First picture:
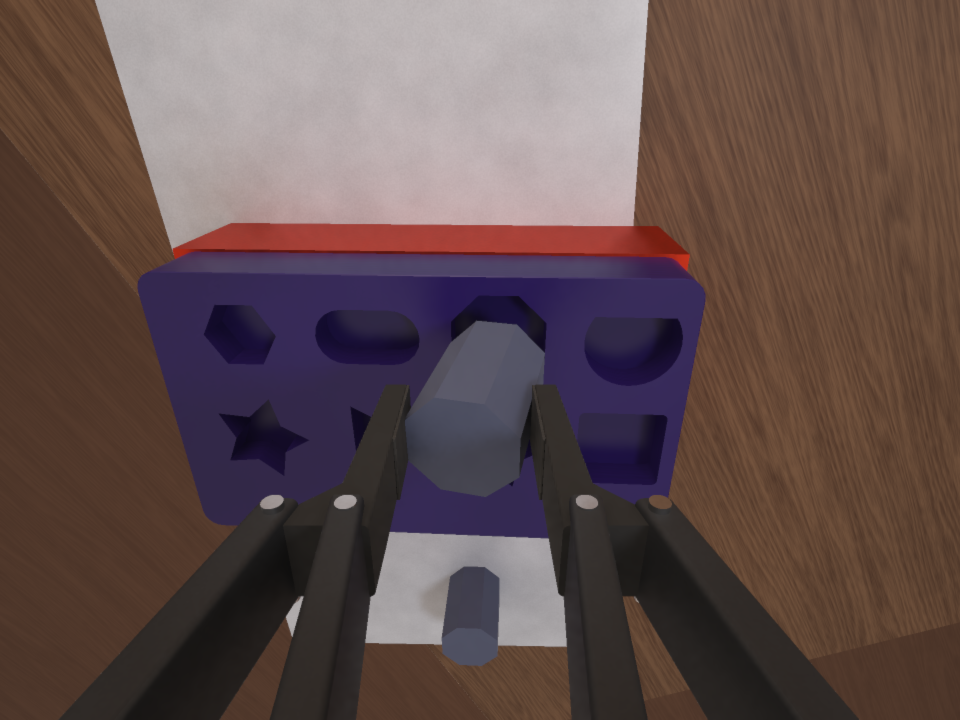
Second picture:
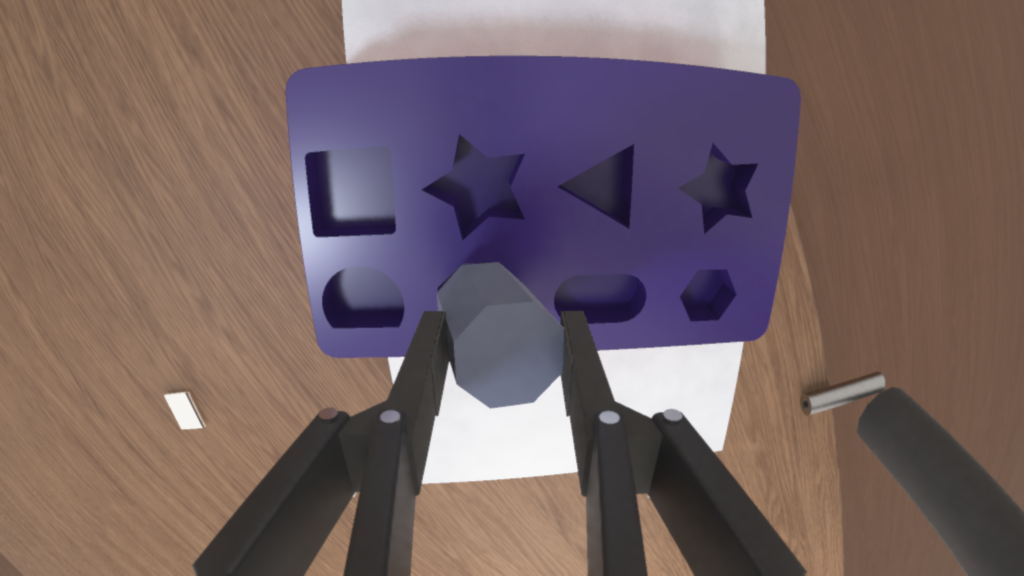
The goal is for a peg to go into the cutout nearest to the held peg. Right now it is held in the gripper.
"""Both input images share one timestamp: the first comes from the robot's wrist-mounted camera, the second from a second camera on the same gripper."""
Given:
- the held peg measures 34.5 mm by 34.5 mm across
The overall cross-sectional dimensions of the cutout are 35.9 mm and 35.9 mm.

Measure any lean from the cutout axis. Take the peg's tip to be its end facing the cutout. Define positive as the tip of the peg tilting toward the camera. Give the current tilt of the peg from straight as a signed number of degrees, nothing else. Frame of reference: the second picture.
-5

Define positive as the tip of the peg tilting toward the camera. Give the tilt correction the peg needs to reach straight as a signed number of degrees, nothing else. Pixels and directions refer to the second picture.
5

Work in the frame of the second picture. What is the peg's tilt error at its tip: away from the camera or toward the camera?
The tip is off by 5° away from the camera.

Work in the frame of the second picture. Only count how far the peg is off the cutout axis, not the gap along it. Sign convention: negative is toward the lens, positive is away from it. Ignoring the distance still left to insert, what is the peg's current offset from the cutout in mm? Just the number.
-4.2

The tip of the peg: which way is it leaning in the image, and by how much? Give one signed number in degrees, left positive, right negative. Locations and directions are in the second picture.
10°
